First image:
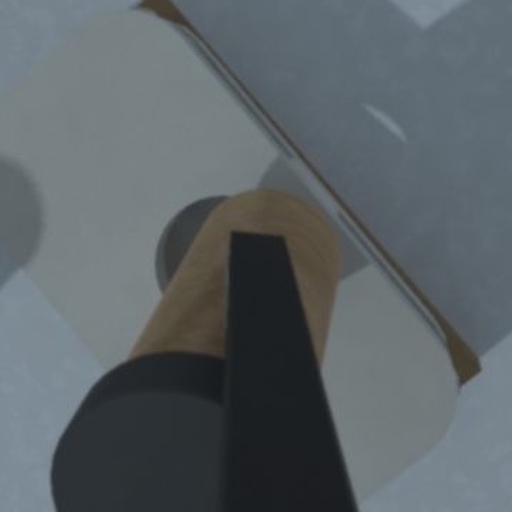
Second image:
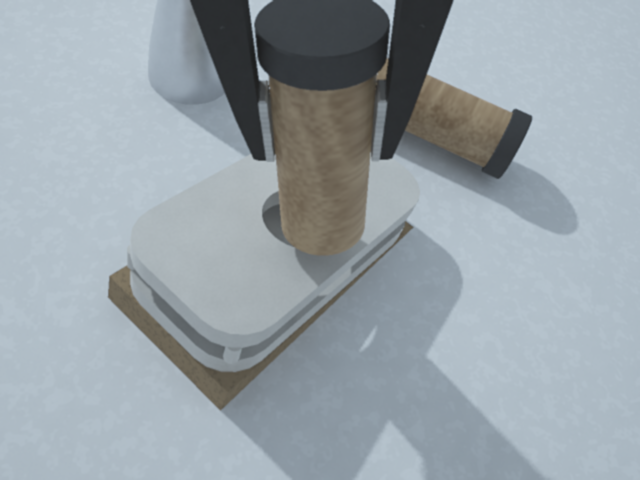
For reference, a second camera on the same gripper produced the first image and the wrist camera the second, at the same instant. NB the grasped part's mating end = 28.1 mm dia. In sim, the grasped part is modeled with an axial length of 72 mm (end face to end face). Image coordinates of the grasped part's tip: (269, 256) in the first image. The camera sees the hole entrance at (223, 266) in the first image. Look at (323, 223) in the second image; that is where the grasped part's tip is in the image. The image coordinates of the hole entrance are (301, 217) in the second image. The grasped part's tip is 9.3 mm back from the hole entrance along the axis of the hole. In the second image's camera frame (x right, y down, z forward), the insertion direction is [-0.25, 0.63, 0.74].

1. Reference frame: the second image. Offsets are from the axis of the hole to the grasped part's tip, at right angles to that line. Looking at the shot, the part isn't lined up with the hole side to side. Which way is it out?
Right
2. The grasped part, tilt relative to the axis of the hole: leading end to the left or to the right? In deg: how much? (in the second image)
right, 14°
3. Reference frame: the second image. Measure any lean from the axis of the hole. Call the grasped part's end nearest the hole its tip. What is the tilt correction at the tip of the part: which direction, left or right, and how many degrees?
Left, 14°
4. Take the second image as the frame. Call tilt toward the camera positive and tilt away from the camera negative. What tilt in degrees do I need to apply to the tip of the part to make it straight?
+4°
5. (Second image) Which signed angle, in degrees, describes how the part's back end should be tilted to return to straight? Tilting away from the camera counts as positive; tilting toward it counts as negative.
+4°
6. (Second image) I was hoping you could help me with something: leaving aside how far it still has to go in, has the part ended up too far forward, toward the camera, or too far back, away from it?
forward
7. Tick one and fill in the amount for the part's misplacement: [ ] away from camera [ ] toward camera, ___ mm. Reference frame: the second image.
Toward camera, 8.0 mm
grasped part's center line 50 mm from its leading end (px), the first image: (214, 401)
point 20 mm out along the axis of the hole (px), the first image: (205, 286)
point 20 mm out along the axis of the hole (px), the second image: (315, 177)
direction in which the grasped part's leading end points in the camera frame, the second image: [0.01, 0.65, 0.76]
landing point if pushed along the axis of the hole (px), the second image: (316, 240)
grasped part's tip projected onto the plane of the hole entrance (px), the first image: (274, 248)
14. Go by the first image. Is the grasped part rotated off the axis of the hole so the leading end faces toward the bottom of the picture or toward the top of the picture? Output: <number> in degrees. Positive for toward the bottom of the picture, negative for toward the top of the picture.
-15
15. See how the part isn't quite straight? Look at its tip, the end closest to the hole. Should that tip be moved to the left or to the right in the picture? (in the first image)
Left
